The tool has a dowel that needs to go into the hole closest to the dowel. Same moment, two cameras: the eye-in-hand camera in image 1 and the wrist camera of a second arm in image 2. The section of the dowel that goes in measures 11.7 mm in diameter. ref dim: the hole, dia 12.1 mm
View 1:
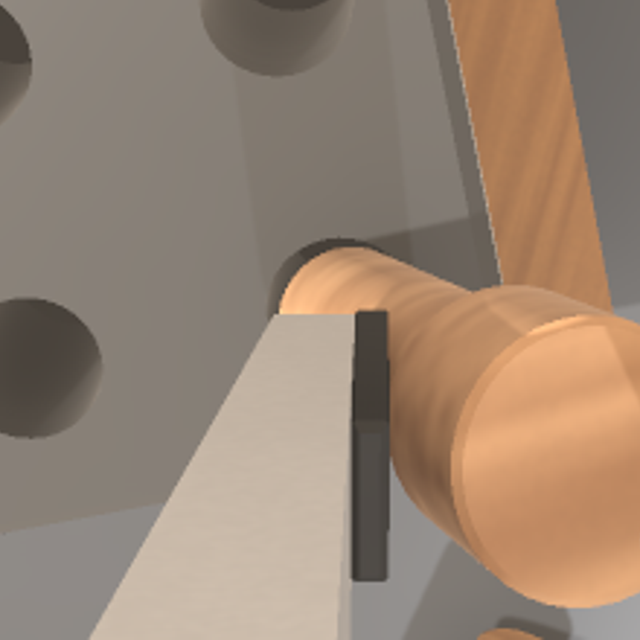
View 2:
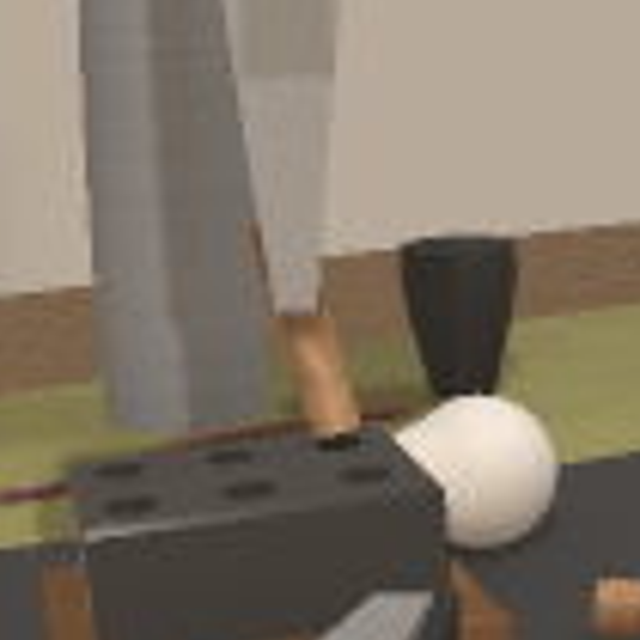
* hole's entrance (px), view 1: (340, 309)
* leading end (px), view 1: (349, 320)
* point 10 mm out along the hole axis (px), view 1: (337, 356)
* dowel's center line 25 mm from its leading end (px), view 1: (442, 375)
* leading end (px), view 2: (337, 433)
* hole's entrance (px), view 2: (338, 443)
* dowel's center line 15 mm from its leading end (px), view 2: (320, 371)
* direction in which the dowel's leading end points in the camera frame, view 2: [0.28, 0.96, 0.00]
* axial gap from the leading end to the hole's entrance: 0.0021 m
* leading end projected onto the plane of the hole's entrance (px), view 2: (338, 442)
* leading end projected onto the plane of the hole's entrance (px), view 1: (350, 311)

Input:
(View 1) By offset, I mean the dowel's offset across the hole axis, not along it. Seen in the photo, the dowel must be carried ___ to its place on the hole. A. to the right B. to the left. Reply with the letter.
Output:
B

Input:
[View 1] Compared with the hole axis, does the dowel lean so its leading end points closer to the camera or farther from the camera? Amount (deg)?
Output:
13 degrees farther

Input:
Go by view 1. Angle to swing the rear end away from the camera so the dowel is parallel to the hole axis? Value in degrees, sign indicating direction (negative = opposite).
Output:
13

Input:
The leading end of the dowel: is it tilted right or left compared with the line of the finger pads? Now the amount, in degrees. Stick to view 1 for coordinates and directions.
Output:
15 degrees left

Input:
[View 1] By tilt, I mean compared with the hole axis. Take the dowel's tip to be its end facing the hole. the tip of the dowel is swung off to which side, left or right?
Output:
left

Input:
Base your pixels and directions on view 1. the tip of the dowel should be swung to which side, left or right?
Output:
right
